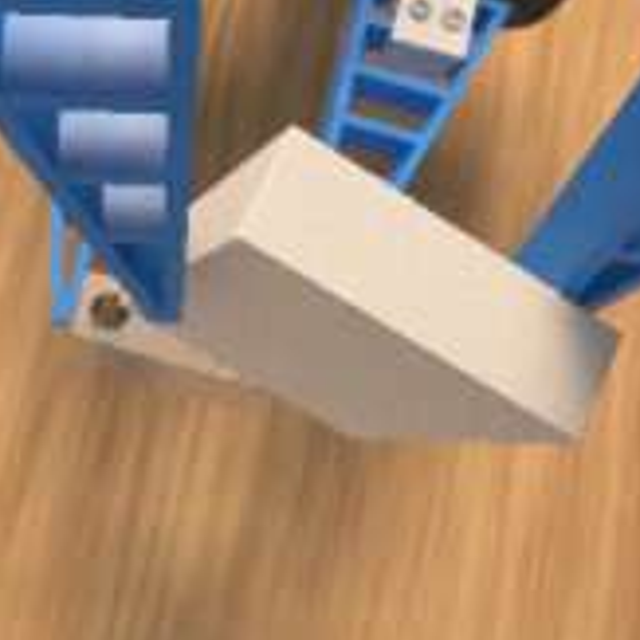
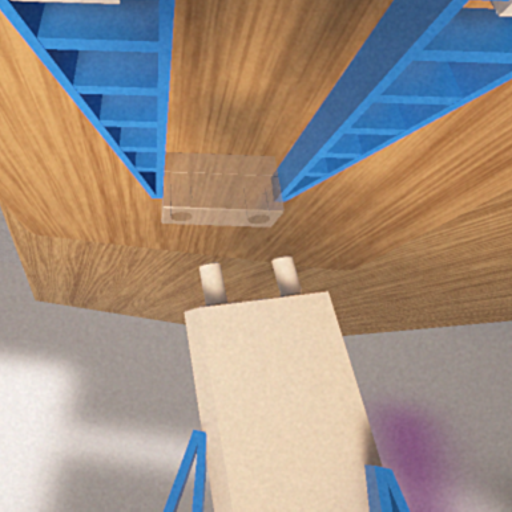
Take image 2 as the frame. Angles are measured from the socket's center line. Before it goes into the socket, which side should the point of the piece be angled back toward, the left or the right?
It should be angled back toward the right.

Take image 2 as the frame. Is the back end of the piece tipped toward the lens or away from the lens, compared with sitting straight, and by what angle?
Away from the lens, 8.7°

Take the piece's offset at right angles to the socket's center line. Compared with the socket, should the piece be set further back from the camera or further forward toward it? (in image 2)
Further forward

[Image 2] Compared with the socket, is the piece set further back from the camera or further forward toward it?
Further back

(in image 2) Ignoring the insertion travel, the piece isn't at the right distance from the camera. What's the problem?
It's too far from the camera.

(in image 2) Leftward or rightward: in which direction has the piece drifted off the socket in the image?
Rightward

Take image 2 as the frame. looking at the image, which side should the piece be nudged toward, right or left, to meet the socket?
left

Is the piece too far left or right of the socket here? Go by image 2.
right
